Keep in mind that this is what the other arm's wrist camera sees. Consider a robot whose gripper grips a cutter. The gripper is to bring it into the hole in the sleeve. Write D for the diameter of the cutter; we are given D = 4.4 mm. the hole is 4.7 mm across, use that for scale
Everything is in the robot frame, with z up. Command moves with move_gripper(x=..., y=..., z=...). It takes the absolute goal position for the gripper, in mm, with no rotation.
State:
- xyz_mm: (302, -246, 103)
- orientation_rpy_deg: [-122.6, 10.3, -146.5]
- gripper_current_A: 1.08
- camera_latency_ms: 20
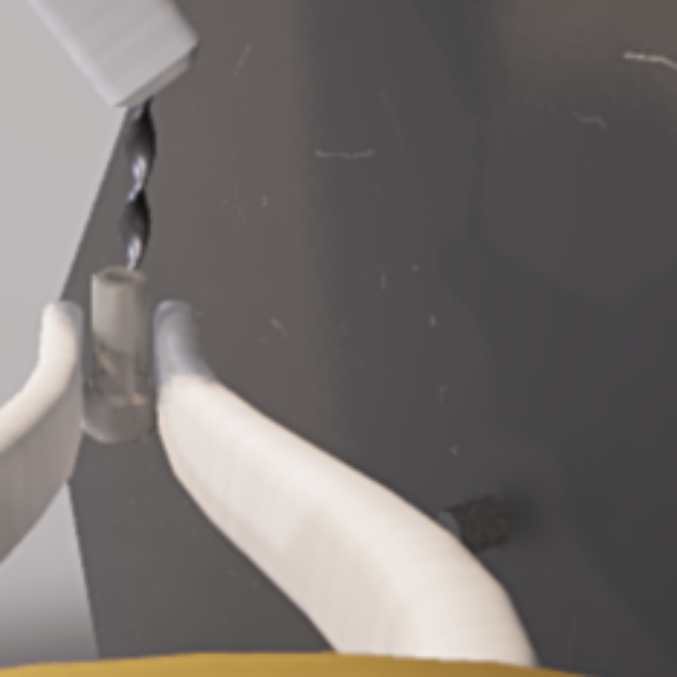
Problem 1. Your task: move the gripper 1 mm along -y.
move_gripper(x=302, y=-247, z=103)
